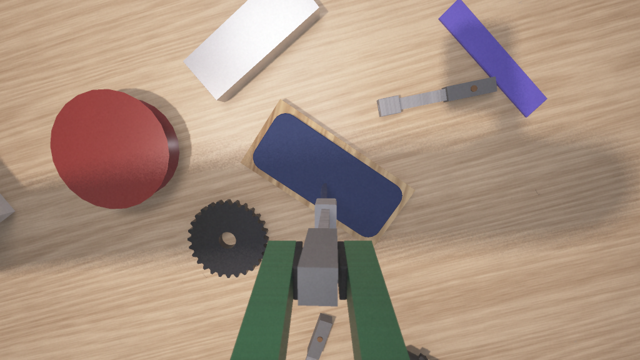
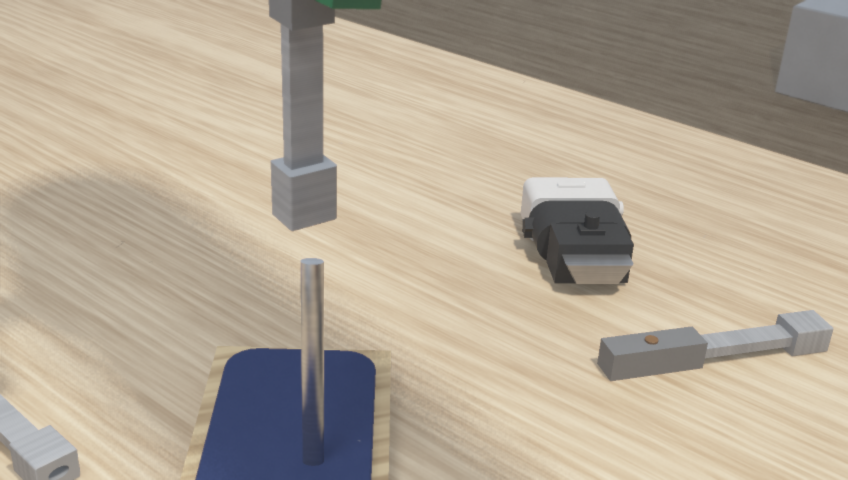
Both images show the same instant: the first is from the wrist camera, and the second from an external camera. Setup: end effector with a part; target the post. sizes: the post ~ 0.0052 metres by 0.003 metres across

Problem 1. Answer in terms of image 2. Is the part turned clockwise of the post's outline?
No.
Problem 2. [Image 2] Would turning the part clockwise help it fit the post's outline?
Yes.
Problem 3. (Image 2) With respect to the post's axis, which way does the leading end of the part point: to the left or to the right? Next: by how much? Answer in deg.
0°
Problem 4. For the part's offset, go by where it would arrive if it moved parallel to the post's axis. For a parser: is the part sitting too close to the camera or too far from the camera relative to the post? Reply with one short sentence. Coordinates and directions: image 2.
It is too far from the camera.
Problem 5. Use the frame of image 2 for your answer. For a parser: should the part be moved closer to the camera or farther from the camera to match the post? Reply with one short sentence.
It should be moved closer to the camera.
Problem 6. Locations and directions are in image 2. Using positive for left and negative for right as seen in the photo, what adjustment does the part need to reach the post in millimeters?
-1.6 mm
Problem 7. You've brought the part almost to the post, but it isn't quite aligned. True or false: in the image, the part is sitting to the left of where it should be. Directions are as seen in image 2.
True
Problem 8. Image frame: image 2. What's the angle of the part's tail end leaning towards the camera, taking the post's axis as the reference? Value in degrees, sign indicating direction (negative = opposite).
+2
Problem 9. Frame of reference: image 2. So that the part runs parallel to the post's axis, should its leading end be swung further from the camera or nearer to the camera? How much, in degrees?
Nearer, 2°
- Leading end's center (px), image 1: (326, 210)
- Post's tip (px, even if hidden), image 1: (323, 206)
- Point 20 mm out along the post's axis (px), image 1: (322, 218)
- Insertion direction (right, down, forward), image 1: [0.02, -0.16, 0.99]
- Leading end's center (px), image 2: (304, 217)
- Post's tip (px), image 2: (312, 261)
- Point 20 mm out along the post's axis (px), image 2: (311, 178)
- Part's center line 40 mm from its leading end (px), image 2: (302, 38)
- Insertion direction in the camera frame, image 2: [-0.05, 0.88, 0.47]
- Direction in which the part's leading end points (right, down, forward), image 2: [-0.05, 0.87, 0.50]
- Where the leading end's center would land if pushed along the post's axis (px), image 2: (304, 259)
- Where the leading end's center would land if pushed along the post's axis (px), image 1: (326, 205)
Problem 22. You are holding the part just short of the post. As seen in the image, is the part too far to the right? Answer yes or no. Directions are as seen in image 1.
Yes
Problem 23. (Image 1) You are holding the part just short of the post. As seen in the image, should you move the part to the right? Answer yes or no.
No
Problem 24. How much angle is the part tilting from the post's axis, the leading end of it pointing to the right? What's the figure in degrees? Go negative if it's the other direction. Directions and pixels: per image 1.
+1
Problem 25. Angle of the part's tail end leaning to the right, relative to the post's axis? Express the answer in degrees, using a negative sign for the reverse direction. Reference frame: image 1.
-1
